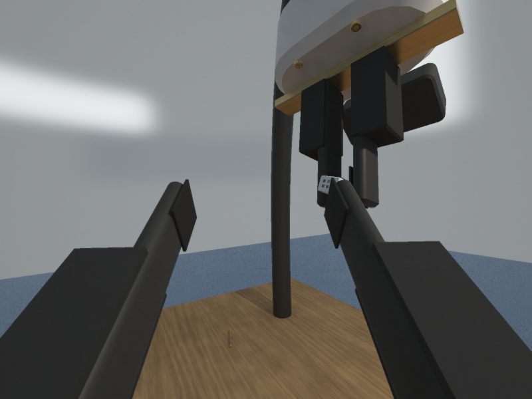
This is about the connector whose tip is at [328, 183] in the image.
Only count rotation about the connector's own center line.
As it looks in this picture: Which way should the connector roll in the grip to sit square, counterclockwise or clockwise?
counterclockwise

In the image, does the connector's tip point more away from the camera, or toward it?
toward

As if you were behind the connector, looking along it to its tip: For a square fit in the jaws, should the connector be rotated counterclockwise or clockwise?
clockwise
